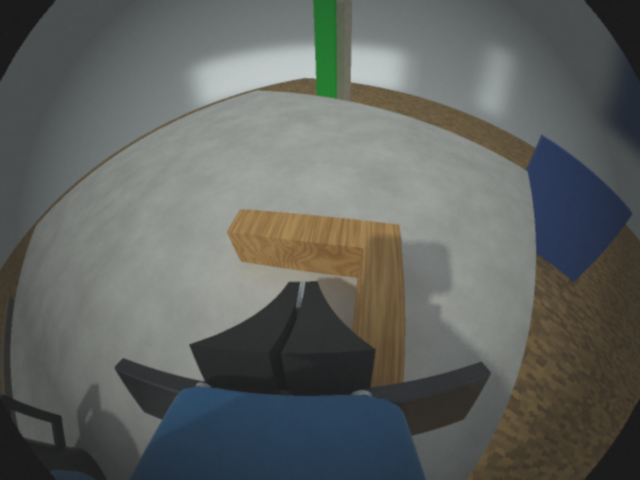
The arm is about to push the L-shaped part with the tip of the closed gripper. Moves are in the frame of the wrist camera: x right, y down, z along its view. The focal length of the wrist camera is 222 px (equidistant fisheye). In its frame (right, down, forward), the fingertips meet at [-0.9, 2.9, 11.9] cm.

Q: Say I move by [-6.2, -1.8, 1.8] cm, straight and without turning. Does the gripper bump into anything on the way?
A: No.

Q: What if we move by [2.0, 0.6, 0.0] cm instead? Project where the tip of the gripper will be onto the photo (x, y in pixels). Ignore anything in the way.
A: [340, 302]
